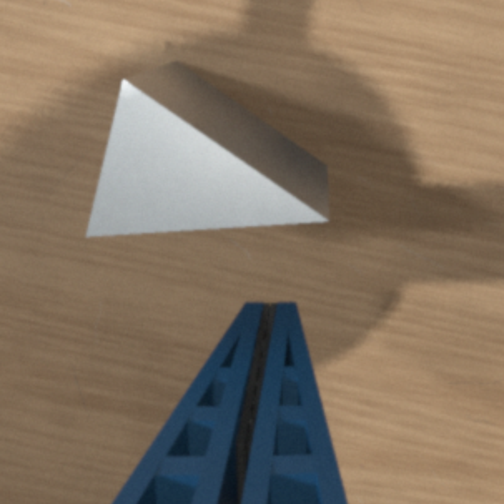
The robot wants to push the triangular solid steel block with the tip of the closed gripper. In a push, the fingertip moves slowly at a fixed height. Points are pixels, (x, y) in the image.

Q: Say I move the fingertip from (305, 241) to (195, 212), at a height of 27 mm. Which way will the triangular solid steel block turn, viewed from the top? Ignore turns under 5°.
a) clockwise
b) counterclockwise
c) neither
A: c
